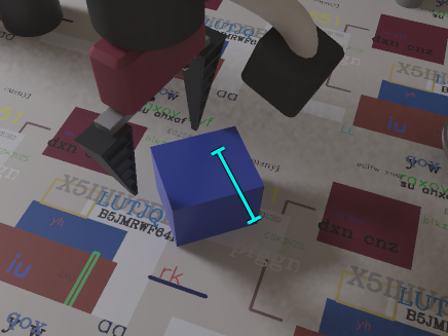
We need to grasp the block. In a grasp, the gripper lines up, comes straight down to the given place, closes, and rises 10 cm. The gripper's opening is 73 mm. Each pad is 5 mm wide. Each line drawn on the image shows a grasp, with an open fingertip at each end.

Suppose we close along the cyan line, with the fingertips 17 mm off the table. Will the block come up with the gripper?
Yes
